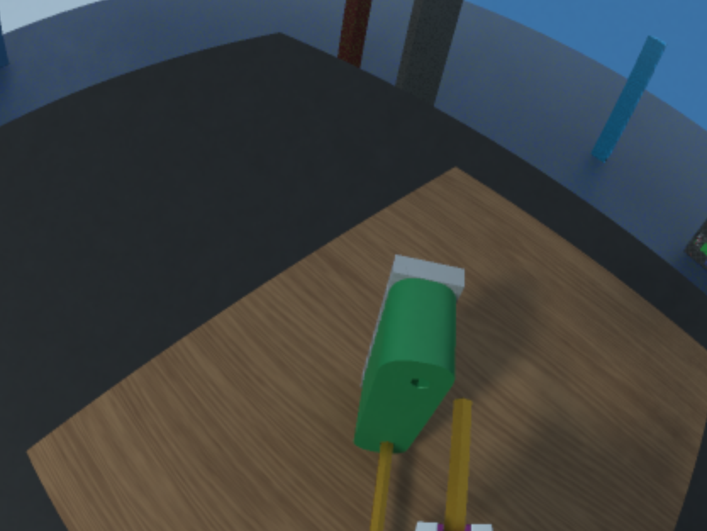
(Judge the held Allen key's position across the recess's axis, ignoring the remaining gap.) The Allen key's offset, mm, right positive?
14.1 mm

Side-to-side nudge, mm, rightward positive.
-14.1 mm

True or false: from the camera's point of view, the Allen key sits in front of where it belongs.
True

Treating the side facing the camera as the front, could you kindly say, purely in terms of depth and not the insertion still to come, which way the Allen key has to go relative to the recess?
Toward the back

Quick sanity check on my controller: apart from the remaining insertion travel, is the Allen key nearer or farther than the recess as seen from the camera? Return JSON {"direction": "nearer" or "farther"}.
{"direction": "nearer"}
